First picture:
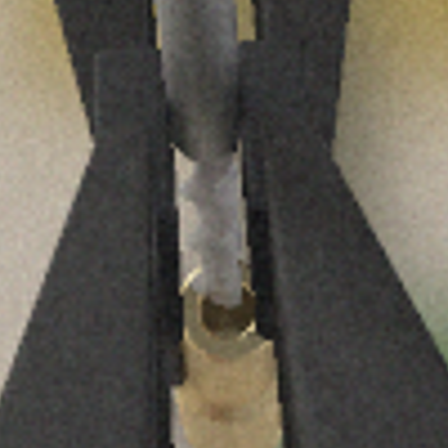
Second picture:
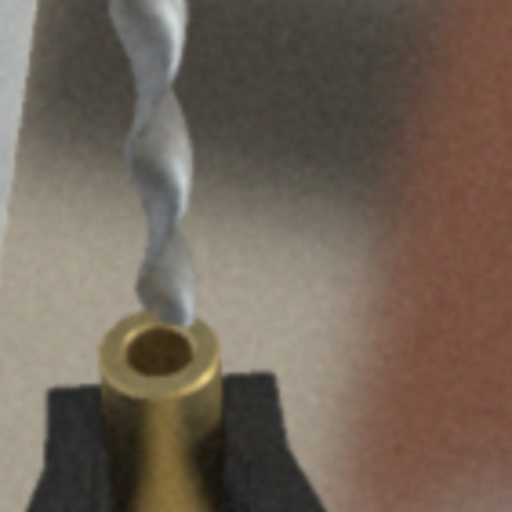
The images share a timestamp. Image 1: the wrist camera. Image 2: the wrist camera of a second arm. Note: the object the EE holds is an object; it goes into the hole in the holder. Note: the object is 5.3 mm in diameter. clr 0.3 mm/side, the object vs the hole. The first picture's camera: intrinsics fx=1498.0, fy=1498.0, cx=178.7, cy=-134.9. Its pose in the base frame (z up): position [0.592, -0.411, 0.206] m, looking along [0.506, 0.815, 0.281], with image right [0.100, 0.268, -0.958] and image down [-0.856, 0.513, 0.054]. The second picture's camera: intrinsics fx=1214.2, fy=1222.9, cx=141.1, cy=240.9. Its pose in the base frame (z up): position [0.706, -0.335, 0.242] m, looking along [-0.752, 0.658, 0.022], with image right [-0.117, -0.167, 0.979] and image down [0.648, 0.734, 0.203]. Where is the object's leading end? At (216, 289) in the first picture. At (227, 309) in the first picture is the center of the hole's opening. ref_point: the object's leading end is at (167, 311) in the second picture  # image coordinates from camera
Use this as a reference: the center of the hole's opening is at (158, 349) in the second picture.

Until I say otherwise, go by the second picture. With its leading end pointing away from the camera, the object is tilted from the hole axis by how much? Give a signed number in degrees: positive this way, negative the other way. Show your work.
If it were straight, the object would be seen about 45° from end-on
It's seen about 45° from end-on
Its tail end leans 45 - 45 = 0°
Answer: 0
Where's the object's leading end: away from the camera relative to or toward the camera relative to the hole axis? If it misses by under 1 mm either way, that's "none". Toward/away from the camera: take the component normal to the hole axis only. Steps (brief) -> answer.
The second picture: leading end at (167, 311), hole at (158, 349)
The first picture: leading end at (216, 289), hole at (227, 309)
Let g be the gap along the axis, d the offset away from the second picture's camera, and s the offset to the right in the second picture
s ≈ 1.0 mm
In the second picture it looks 3.0 mm out along the axis: 0.69 g + 0.73 d - 0.01 s = 3.0
In the first picture it looks 1.9 mm out along the axis: 0.27 g - 0.96 d - 0.02 s = 1.9
Solving: g = 5.0 mm, d = -0.6 mm
Answer: none
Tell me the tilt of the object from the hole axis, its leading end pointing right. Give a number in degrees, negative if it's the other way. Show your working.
Leading end at (167, 311)
20 mm back along its center line: (154, 116)
If it were straight, that would be at (154, 116)
The difference has a component of 0.0 px left
At about 13.7 px/mm, that's 0.0 / 13.7 = 0.0 mm
Its tail end leans asin(0.0 / 20) = 0° that way
Answer: 0
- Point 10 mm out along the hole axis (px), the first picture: (226, 280)
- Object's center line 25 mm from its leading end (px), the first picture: (210, 205)
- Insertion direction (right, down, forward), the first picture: [0.04, 0.53, 0.85]
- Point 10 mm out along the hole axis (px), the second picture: (152, 264)
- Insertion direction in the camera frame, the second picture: [0.06, 0.75, 0.66]
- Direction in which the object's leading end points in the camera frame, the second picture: [0.06, 0.75, 0.66]
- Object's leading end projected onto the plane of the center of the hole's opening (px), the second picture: (170, 353)
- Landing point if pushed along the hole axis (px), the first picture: (217, 303)
